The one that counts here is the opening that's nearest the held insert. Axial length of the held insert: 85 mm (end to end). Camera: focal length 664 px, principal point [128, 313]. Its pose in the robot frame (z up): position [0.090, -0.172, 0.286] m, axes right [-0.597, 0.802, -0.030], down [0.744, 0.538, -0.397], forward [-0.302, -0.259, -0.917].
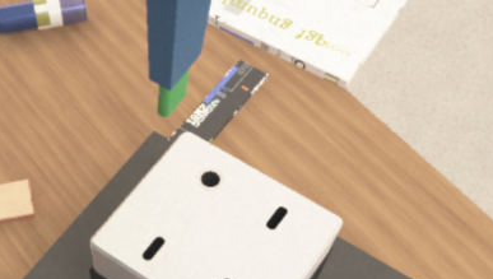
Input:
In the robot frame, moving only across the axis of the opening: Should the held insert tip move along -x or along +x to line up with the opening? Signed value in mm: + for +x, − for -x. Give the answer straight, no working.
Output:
4.5

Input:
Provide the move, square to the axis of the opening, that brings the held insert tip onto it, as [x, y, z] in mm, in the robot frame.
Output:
[4.5, -1.3, 0.0]

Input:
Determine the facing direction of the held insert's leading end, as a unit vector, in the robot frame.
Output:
[0.00, -0.04, -1.00]

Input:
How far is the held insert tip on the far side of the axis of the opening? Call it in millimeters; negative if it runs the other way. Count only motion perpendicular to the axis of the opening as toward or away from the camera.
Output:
3.0

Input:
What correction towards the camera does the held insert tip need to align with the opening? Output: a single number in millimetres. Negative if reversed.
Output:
3.0

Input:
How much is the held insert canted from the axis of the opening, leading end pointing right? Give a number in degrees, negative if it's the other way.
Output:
-2

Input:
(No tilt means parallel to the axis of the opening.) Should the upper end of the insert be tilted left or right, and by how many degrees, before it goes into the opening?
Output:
Left, 2 degrees

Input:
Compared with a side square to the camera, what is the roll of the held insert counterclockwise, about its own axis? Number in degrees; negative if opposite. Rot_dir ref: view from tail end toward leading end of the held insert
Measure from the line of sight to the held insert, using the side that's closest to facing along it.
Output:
-29

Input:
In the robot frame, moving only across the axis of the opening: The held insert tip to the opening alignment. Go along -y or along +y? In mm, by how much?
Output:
1.3 mm -y

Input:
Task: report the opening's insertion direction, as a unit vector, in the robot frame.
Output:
[0.00, 0.00, -1.00]
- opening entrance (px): [153, 248]
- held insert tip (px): [171, 103]
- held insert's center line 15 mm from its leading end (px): [176, 52]
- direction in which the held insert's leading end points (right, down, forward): [0.00, 0.38, 0.93]
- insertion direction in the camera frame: [0.03, 0.40, 0.92]

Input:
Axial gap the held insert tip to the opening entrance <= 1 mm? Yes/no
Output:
no
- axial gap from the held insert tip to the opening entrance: 59.4 mm
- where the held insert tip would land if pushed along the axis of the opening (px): [165, 239]
